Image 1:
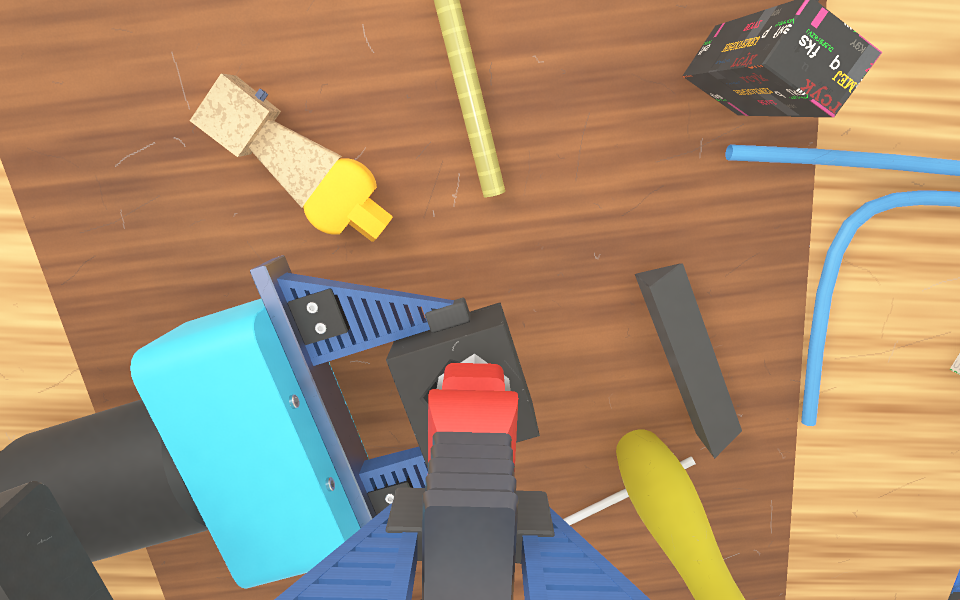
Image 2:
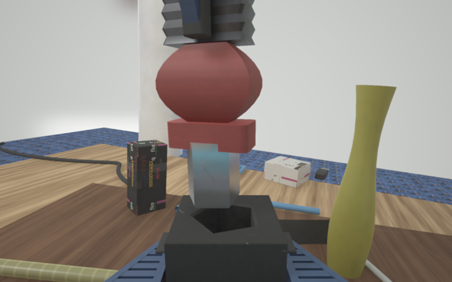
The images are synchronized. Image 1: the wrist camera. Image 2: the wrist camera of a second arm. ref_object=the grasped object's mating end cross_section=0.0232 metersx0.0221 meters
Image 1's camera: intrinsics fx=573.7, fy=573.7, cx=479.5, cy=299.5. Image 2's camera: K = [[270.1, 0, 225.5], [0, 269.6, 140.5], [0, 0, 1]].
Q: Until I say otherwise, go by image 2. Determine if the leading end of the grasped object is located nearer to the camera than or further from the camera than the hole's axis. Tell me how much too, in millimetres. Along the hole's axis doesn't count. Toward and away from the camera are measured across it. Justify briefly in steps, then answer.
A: Image 2: tip at (213, 198), hole at (225, 214)
Image 1: tip at (473, 386), hole at (464, 399)
Let g be the gap along the axis, d the offset away from image 2's camera, and s the offset to the right in image 2
s ≈ -5.3 mm
In image 2 it looks 6.9 mm out along the axis: 0.89 g + 0.46 d + 0.01 s = 6.9
In image 1 it looks 2.9 mm across the axis (right is positive): 0.93 d + 0.38 s = 2.9
Solving: g = 5.1 mm, d = 5.3 mm
So: Further, 5.3 mm
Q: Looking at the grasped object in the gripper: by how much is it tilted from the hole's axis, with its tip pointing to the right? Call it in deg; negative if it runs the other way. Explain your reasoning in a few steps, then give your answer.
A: Tip at (213, 198)
50 mm back along its center line: (210, 82)
If it were straight, that would be at (212, 82)
The difference has a component of 1.7 px to the left
At about 2.49 px/mm, that's 1.7 / 2.49 = 0.7 mm
Its back end leans asin(0.7 / 50) = 1° that way, so its tip points to the right
So: 1
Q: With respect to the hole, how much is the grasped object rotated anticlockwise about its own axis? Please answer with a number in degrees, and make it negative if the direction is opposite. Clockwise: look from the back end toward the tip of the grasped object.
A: -19
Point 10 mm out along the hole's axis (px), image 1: (463, 411)
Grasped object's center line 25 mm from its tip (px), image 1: (472, 420)
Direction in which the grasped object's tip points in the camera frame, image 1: [0.00, -0.24, 0.97]
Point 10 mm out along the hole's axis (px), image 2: (225, 192)
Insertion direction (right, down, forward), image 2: [0.00, 0.98, 0.21]
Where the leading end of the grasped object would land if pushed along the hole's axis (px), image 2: (213, 209)
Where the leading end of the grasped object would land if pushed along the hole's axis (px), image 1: (473, 380)
